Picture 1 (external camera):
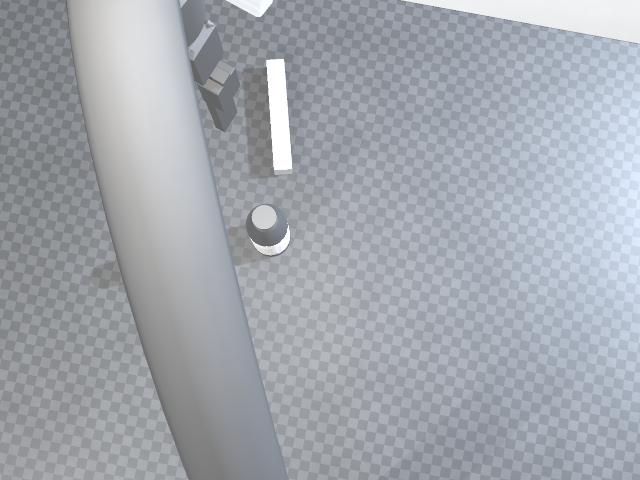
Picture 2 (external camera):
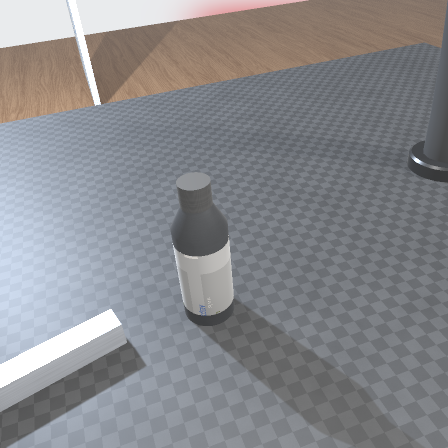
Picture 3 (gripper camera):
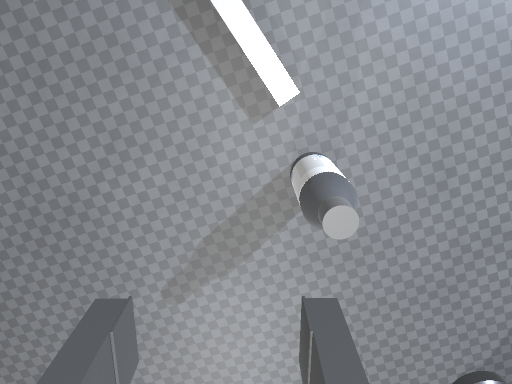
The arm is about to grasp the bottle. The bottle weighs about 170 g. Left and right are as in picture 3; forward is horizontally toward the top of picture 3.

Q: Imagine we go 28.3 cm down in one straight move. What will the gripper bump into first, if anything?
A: Nothing
